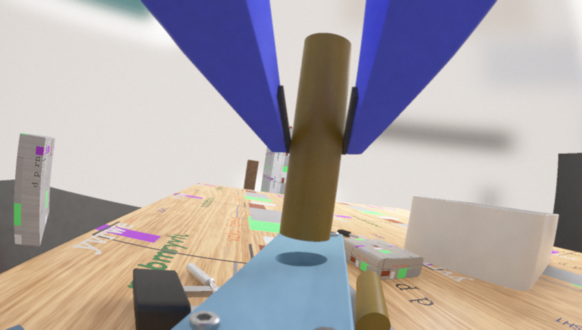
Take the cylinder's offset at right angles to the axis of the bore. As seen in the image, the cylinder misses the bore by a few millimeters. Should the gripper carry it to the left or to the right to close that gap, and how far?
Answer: To the left, 1 mm
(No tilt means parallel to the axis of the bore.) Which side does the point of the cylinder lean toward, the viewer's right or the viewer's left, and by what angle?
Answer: The viewer's left, 6°
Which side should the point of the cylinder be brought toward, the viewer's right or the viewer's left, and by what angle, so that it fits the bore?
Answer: The viewer's right, 6°
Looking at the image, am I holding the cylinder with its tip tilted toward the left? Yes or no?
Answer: Yes
